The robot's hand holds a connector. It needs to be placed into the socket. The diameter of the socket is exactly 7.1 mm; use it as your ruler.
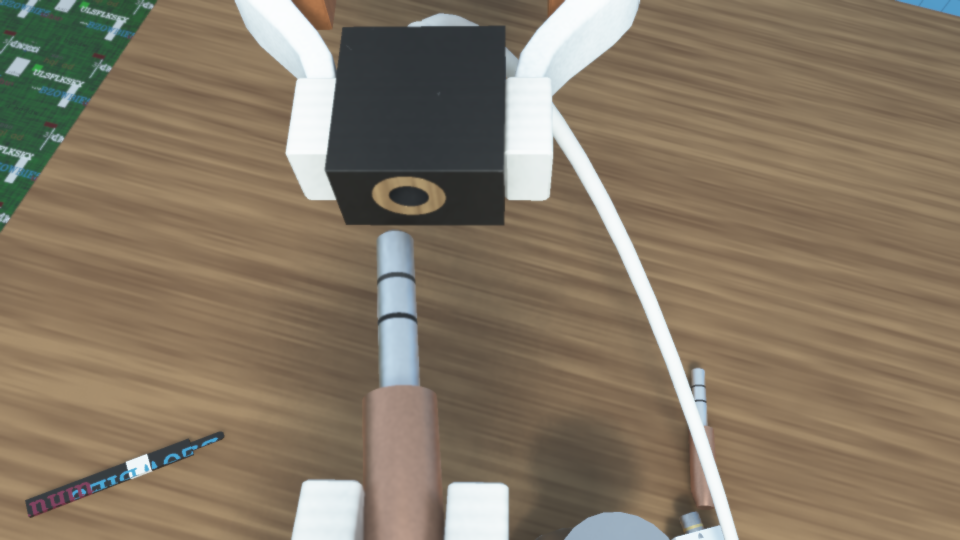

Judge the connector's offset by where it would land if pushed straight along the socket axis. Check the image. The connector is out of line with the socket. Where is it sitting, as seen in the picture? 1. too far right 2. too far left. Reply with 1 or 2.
2
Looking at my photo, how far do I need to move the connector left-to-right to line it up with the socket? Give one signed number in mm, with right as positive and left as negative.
+1.9 mm
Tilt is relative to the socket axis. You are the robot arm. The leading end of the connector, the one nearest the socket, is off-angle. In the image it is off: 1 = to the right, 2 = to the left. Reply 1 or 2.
2
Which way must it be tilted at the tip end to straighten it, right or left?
right
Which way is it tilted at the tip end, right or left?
left
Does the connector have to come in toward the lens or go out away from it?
in
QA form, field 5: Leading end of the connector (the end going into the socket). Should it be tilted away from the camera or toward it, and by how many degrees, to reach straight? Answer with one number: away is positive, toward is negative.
-6.3°
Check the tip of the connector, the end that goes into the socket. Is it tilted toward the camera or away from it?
Away from it
